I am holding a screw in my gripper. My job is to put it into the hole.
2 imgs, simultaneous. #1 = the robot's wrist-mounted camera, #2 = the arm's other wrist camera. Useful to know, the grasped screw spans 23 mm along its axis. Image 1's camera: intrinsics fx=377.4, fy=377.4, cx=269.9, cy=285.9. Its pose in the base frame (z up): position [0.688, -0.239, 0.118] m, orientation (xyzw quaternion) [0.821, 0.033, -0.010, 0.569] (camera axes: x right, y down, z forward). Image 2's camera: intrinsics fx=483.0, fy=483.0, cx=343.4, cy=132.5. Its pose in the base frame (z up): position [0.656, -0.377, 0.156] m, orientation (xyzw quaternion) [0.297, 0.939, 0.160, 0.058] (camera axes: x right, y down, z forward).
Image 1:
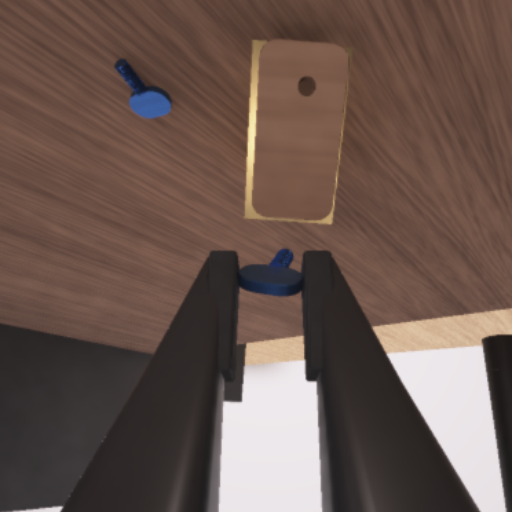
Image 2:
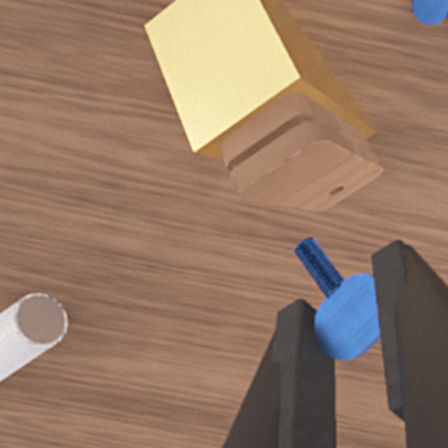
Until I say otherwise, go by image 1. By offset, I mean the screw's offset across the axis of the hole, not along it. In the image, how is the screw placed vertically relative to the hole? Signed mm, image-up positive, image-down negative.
-47.5 mm
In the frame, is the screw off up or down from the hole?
down
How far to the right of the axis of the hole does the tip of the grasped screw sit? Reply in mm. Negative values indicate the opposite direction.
-6.7
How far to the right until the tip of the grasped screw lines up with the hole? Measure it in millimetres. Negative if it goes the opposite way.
6.7
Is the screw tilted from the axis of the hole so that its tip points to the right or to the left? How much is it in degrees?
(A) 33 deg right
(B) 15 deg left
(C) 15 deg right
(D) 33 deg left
C
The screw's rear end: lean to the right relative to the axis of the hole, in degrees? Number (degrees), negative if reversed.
-15
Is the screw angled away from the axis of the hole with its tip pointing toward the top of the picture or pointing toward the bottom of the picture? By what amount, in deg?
up, 6 deg
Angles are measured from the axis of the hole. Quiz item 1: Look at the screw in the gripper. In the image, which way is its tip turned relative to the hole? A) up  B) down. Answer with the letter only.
A
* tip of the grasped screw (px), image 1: (285, 256)
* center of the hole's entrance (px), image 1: (306, 86)
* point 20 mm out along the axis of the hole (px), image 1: (314, 71)
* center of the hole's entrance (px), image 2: (336, 191)
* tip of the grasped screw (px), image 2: (303, 244)
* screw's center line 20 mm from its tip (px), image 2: (363, 327)
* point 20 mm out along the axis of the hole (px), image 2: (365, 249)
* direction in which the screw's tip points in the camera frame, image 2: [-0.58, -0.62, 0.52]
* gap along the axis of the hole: 21.2 mm
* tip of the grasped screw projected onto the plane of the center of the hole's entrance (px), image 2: (264, 158)
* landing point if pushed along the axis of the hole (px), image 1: (283, 241)
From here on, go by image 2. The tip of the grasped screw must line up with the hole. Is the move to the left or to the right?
right
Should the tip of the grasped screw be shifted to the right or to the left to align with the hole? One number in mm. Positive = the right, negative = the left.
12.8
